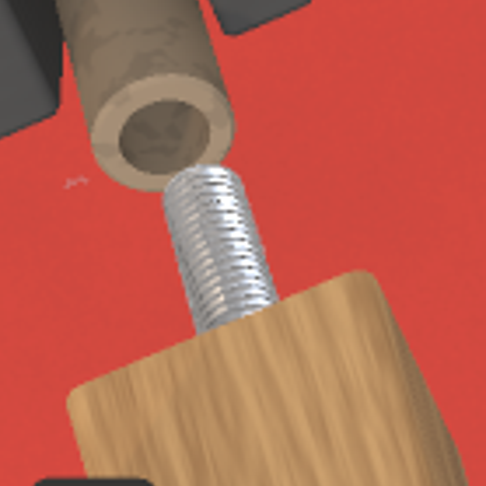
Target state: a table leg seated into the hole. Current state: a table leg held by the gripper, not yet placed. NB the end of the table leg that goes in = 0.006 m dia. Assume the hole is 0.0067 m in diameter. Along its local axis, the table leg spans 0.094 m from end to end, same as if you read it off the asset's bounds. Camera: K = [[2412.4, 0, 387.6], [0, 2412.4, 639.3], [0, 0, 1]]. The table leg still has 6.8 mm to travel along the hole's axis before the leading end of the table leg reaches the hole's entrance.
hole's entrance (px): (164, 137)
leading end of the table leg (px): (202, 195)
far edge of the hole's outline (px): (174, 172)
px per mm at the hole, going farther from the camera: 11.1
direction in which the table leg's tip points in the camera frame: [-0.23, -0.75, 0.61]
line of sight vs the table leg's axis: 40.8°
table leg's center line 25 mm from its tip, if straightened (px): (275, 446)
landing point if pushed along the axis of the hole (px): (185, 134)
